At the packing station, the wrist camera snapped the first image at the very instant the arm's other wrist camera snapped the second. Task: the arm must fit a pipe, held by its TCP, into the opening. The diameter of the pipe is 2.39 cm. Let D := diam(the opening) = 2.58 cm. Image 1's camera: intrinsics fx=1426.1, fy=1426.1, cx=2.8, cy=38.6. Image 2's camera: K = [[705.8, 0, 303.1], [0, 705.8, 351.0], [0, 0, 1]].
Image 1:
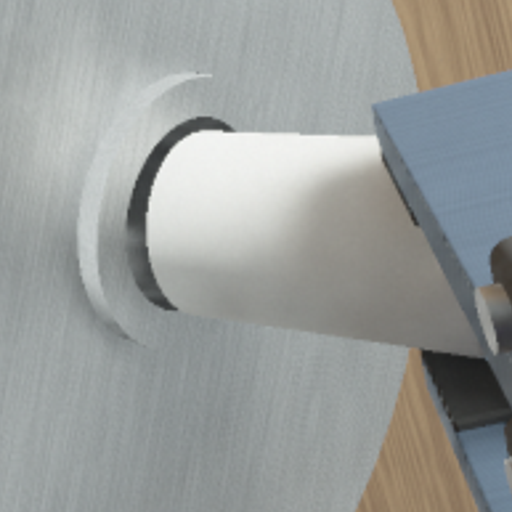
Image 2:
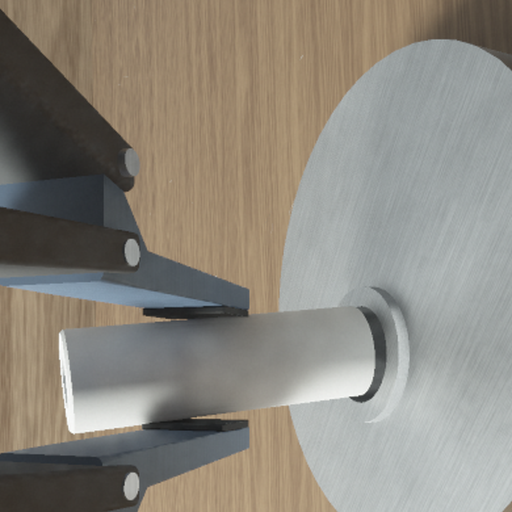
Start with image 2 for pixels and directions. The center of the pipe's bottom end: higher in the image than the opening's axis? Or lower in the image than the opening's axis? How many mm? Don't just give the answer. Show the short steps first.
Tip at [353, 350], opening at [359, 354]
Gap along the axis ≈ 1.8 mm
Pushed straight in, it lands at [359, 350]
Its miss has a component of 3.6 px toward the top of the picture
Scale that way ≈ 3.74 px/mm
Offset = 3.6 / 3.74 = 1.0 mm
Answer: Higher, 1.0 mm
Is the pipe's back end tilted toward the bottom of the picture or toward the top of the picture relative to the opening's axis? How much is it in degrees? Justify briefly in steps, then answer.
Tip at [353, 350]
50 mm back along its center line: [166, 370]
If it were straight, that would be at [170, 348]
The difference has a component of 22.2 px toward the bottom of the picture
At about 4.22 px/mm, that's 22.2 / 4.22 = 5.3 mm
Its back end leans asin(5.3 / 50) = 6° that way, so its tip points toward the top of the picture
Answer: Down, 6°
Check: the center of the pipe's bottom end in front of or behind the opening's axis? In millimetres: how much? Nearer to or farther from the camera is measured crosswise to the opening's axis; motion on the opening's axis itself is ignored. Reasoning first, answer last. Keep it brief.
Image 2: tip at [353, 350], opening at [359, 354]
Image 1: tip at [205, 223], opening at [192, 214]
Let g be the gap along the axis, d the offset away from image 2's camera, and s the offset downward in image 2
s ≈ -1.0 mm
In image 2 it looks 1.6 mm out along the axis: 0.85 g + 0.53 d = 1.6
In image 1 it looks 0.7 mm across the axis (down is positive): -0.65 d - 0.76 s = 0.7
Solving: g = 1.8 mm, d = 0.1 mm
Answer: Behind, 0.1 mm
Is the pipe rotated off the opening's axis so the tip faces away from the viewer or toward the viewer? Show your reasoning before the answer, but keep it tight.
If it were straight, the pipe would be seen about 59° from end-on
It's seen about 64° from end-on
Its back end leans 64 - 59 = 5° away from the viewer, so its tip points toward the viewer
Answer: Toward
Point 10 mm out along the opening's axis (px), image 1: [254, 230]
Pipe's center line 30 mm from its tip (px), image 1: [414, 242]
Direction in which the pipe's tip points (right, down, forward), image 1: [-0.70, 0.02, 0.71]
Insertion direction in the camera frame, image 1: [-0.67, -0.12, 0.73]
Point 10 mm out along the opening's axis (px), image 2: [326, 354]
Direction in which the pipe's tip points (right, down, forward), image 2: [0.92, -0.10, 0.37]
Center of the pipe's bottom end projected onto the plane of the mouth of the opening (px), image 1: [194, 220]
